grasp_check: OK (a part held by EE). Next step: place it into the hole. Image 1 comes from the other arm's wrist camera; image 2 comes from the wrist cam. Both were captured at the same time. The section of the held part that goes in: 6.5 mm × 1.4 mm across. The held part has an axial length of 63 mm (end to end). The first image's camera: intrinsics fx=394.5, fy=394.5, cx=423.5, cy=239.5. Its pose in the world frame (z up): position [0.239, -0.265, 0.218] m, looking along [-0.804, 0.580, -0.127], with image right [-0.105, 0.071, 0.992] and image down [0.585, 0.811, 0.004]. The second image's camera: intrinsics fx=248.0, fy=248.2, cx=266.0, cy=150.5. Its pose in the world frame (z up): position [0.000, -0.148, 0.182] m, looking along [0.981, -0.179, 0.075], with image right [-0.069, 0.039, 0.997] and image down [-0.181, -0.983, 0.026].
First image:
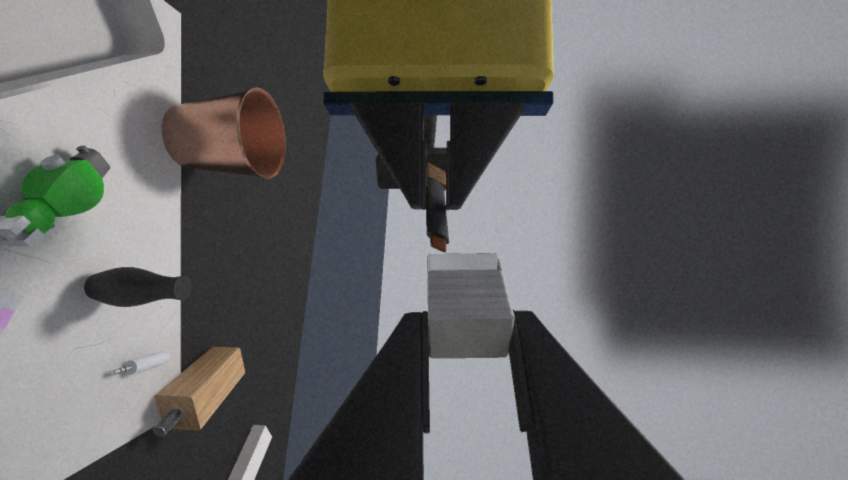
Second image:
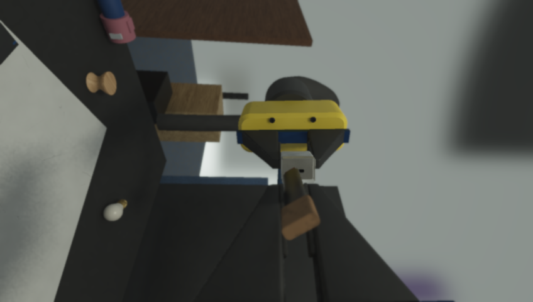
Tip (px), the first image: [438, 248]
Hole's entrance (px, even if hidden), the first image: [461, 273]
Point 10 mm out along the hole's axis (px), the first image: [459, 253]
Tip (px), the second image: [289, 170]
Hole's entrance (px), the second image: [298, 170]
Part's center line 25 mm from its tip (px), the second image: [292, 185]
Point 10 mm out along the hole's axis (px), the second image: [299, 175]
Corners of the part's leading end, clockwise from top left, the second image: [284, 172], [294, 166], [295, 168], [285, 174]
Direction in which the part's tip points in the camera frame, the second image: [0.04, -0.18, 0.98]
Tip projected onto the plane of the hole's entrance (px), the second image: [288, 162]
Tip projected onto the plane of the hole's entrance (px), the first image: [440, 286]
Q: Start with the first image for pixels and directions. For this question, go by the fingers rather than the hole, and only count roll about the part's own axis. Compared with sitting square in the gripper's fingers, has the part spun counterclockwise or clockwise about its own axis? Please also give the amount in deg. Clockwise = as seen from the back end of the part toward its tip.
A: 31° counterclockwise
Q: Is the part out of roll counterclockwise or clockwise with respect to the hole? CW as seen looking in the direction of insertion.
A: Counterclockwise
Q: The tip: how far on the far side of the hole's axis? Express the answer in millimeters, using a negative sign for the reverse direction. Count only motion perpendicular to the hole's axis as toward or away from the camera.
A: 4.7
